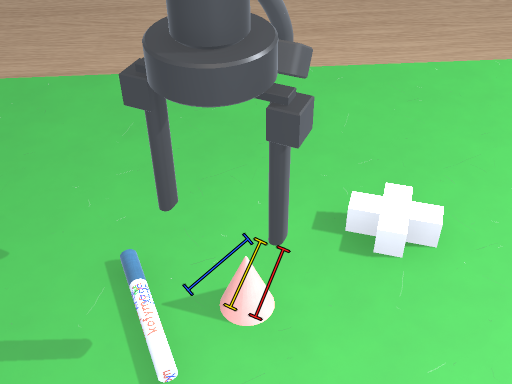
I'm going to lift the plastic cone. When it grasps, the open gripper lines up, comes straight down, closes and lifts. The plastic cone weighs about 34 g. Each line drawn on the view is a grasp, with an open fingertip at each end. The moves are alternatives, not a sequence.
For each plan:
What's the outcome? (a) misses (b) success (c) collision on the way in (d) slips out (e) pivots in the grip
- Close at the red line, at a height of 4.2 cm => a
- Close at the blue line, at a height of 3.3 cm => a
